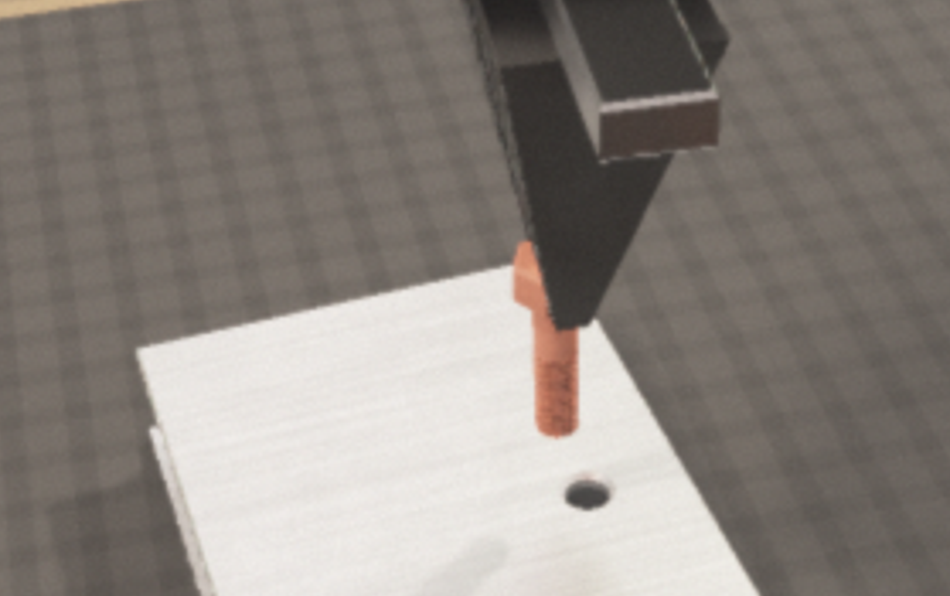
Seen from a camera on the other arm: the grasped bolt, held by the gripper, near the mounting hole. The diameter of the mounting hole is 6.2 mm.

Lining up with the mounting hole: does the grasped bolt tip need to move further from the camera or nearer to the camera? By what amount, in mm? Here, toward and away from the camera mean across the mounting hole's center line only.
further, 1 mm
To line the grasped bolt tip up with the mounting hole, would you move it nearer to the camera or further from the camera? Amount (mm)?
further, 1 mm
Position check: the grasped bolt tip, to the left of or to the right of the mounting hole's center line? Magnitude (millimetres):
left, 4 mm
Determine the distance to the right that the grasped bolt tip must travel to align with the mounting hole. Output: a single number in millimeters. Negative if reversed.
4
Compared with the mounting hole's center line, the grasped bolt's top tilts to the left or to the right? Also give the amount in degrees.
0°
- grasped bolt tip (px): [557, 424]
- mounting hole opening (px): [587, 490]
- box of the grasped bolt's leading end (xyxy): [535, 409, 579, 439]
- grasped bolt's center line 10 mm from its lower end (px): [556, 366]
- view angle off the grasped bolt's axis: 48°
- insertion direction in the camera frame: [0.04, 0.77, 0.64]
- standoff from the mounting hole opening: 12 mm
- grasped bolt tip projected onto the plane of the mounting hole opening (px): [559, 493]
